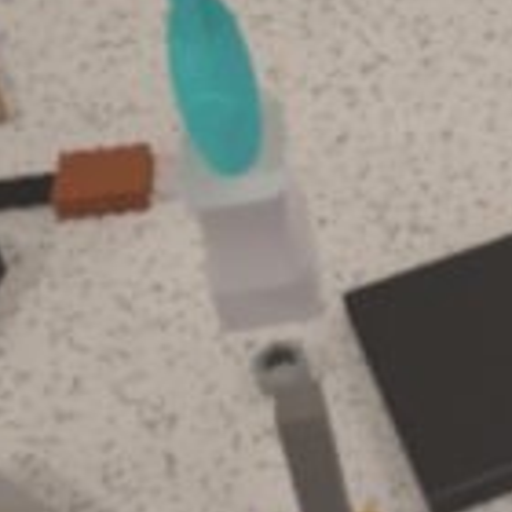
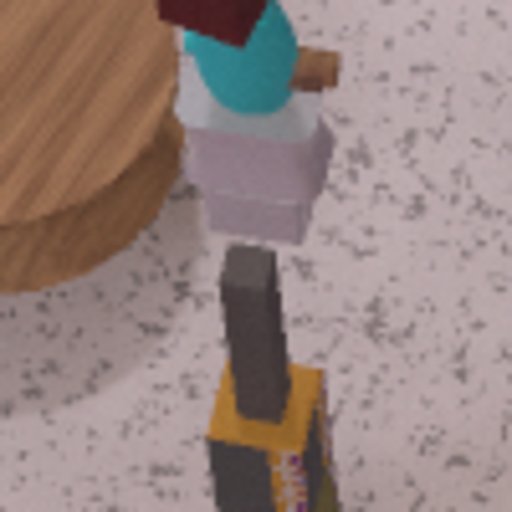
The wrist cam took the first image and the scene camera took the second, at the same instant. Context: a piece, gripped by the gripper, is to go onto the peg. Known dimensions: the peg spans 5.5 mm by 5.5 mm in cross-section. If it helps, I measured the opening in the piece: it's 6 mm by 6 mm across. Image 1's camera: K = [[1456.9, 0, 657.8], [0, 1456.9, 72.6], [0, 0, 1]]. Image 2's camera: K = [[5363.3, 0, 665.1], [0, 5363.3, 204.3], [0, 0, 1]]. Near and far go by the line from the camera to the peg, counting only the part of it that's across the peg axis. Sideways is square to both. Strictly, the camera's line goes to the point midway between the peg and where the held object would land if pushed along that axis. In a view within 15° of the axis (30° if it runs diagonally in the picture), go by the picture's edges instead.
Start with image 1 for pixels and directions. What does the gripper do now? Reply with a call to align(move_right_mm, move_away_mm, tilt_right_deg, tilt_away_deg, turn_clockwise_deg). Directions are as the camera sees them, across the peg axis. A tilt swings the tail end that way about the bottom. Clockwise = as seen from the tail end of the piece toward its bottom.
align(-0.4, -3.3, 1, 1, 1)
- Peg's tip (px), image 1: (298, 401)
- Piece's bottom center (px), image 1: (272, 289)
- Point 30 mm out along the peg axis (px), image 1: (254, 234)
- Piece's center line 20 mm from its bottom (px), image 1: (238, 168)
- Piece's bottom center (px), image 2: (265, 197)
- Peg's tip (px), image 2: (246, 265)
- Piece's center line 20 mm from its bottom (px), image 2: (253, 107)
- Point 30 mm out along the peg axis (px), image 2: (229, 137)
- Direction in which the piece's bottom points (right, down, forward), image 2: [0.01, 0.50, 0.87]
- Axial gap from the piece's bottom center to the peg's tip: 17.1 mm
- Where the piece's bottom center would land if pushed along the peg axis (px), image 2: (274, 269)
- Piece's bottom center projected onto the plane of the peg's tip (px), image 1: (295, 380)
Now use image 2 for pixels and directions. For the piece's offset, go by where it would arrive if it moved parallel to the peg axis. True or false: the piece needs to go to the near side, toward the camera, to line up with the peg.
False
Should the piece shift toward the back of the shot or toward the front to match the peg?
Toward the back
